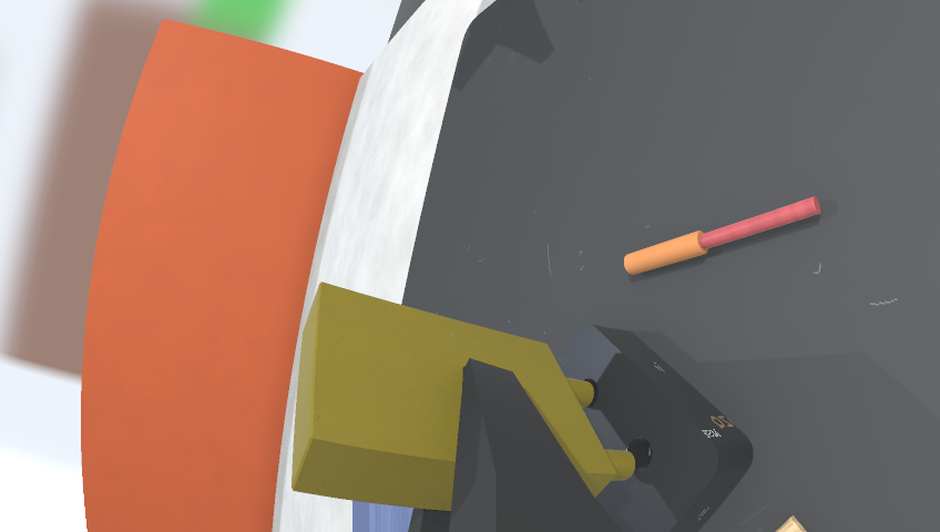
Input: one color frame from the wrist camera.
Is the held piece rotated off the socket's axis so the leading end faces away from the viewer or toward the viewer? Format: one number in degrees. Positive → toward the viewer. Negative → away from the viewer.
+1.4

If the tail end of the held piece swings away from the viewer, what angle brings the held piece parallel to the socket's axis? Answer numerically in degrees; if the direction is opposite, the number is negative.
-1.4

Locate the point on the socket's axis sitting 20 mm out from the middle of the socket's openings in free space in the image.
[555, 421]

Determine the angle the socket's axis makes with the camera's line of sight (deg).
44.3

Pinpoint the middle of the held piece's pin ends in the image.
[605, 428]

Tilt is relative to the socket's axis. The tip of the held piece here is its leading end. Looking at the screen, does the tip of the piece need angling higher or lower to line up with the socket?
Higher

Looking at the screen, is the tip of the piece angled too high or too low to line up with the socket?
Too low

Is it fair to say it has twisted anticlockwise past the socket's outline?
No

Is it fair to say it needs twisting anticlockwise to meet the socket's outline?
Yes

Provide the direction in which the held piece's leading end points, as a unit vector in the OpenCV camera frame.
[0.88, 0.28, 0.39]

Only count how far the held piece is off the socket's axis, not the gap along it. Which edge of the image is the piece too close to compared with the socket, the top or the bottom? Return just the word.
bottom

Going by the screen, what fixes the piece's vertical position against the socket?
Bring it higher

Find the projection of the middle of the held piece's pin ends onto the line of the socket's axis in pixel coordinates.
[605, 421]

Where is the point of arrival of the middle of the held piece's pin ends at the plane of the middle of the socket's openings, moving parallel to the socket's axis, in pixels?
[611, 428]

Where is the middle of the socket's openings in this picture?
[612, 421]

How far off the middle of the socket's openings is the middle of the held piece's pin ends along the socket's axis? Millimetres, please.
2.5 mm
